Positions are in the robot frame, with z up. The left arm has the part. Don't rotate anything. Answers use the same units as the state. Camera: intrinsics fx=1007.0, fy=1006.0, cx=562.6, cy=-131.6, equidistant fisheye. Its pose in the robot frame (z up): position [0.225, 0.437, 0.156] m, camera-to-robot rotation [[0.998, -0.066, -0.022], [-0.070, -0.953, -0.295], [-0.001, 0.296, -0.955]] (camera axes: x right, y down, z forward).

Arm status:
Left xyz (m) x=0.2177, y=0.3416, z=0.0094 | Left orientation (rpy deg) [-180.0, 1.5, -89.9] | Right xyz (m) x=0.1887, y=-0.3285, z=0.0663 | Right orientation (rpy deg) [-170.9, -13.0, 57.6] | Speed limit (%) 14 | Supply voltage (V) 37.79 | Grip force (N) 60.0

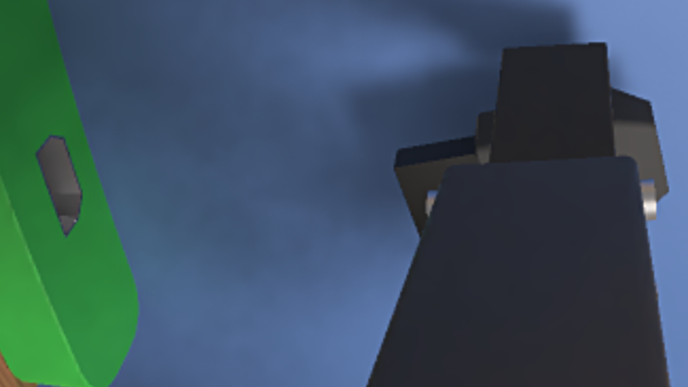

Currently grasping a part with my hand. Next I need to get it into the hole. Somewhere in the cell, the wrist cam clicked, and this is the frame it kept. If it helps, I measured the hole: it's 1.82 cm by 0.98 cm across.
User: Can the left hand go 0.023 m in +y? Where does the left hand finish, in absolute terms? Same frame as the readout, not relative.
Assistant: x=0.2177, y=0.3646, z=0.0094
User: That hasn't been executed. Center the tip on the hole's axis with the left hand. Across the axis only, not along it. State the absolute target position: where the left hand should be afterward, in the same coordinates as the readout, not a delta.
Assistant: x=0.2177, y=0.3416, z=0.0069
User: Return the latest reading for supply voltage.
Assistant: 37.79 V
